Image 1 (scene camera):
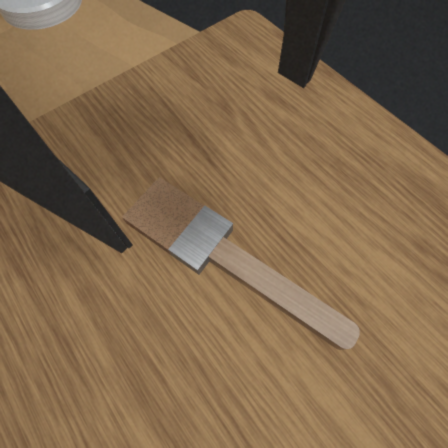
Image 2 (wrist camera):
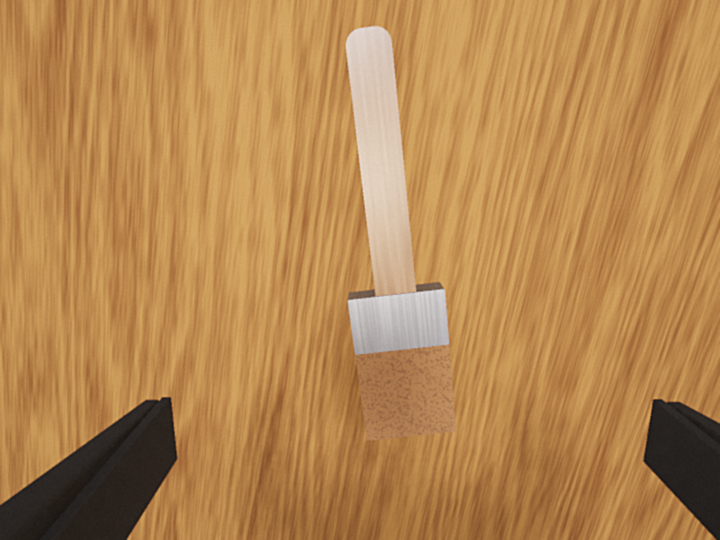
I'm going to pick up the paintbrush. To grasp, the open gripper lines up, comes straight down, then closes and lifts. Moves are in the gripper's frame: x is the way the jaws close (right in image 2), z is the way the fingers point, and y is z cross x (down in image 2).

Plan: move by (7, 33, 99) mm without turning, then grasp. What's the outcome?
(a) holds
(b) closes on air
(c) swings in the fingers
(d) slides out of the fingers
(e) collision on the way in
b
